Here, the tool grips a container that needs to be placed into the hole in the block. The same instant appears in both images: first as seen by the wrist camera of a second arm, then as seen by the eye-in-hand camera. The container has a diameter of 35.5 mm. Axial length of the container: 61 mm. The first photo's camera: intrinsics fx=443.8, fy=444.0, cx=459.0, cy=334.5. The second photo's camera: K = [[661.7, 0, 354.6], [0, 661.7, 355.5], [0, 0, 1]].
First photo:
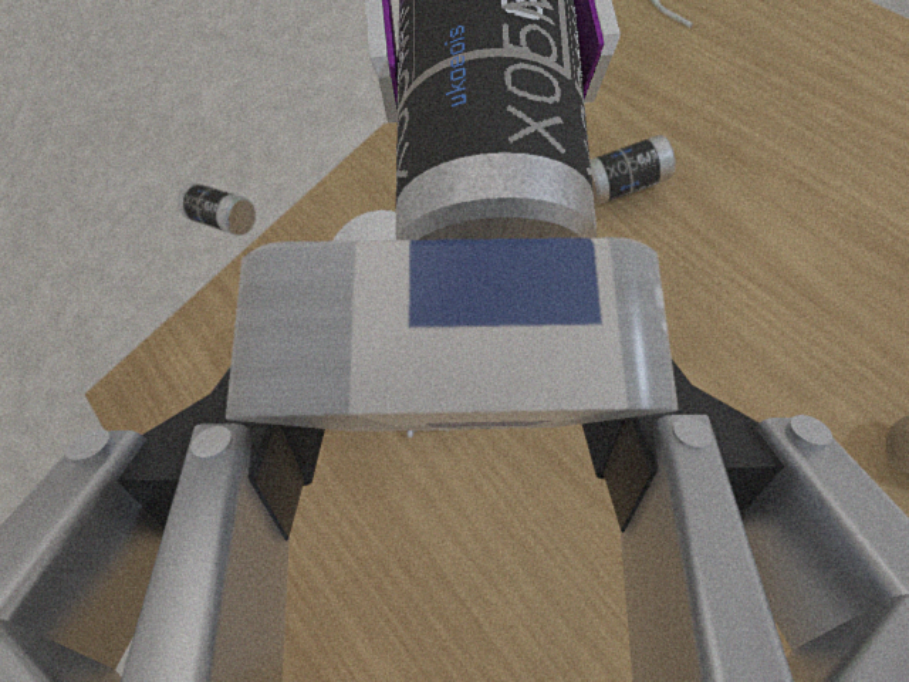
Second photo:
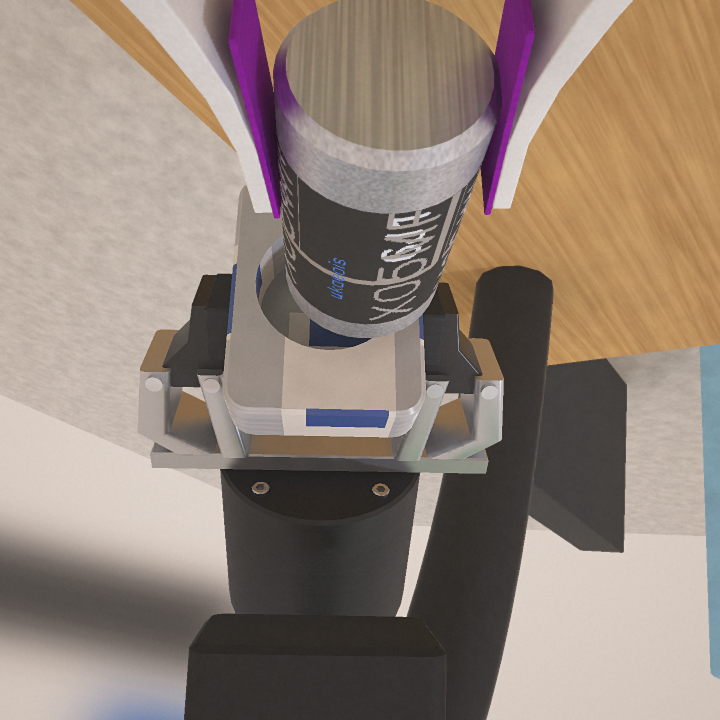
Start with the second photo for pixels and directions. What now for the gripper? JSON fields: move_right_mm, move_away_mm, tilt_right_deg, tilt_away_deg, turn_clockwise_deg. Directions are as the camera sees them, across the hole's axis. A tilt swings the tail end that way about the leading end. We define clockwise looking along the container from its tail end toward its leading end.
{"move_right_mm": -7.6, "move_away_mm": 2.4, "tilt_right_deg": 0, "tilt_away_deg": 0, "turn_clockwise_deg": 0}
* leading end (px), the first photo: (495, 260)
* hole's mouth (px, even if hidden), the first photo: (454, 321)
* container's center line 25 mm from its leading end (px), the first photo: (490, 139)
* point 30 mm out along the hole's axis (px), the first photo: (452, 173)
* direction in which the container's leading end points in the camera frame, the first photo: [0.02, 0.97, -0.23]
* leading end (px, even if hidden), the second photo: (361, 273)
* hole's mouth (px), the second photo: (329, 282)
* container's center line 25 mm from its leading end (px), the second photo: (370, 210)
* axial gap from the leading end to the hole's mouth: 10.4 mm
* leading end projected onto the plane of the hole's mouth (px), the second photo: (358, 294)
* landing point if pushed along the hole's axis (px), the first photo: (497, 315)

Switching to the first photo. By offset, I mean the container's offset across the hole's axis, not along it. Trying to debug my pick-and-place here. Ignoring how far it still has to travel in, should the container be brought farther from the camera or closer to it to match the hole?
Farther

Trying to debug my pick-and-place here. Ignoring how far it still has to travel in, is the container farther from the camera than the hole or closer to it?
Closer
